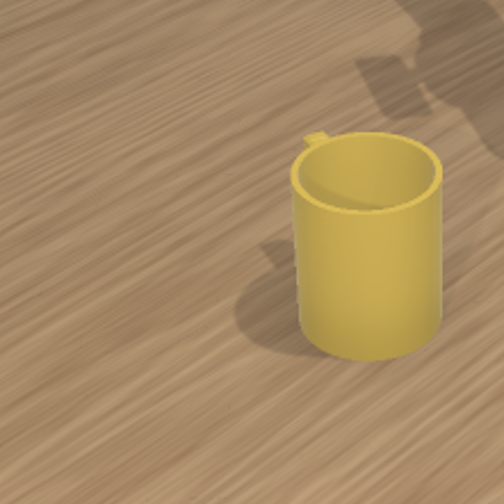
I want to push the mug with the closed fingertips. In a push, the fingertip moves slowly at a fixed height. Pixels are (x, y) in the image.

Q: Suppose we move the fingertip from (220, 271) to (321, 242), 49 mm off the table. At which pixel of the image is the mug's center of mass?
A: (363, 249)

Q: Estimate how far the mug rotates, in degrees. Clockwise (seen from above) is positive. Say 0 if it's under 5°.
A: 0
